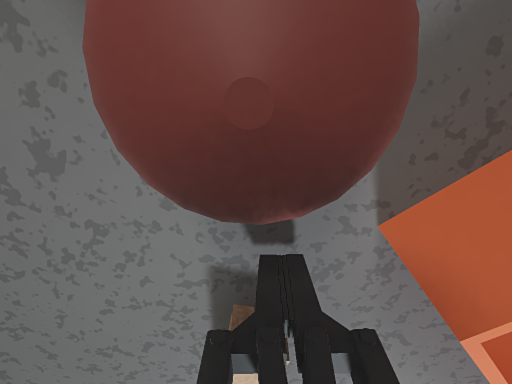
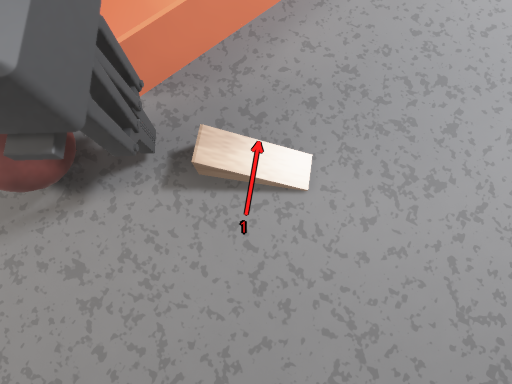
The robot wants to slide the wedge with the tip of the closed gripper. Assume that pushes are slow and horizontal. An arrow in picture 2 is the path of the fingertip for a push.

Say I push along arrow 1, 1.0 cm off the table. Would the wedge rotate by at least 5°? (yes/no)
yes
